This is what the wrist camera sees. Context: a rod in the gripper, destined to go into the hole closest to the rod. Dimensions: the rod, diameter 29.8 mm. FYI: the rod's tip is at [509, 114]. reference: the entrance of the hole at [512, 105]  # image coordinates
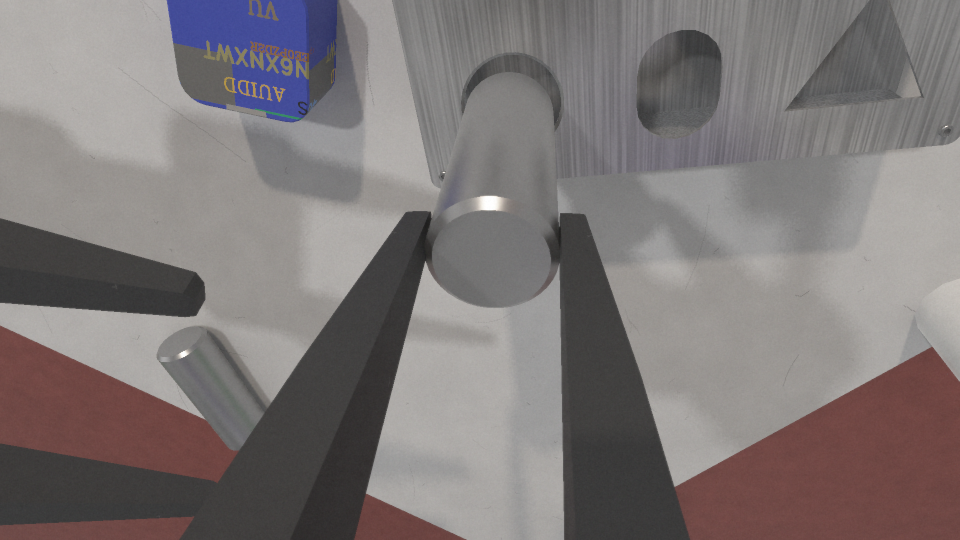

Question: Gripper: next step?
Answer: It's lined up and straight, so slide it straight in.
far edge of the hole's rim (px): [505, 150]
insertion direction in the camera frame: [0.10, -0.59, 0.80]
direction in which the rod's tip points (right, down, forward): [0.09, -0.60, 0.80]
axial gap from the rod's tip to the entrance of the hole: 6.4 mm
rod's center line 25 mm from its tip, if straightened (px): [504, 145]
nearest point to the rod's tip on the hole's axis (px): [511, 112]
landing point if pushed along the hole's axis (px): [510, 108]
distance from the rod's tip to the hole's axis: 1.1 mm
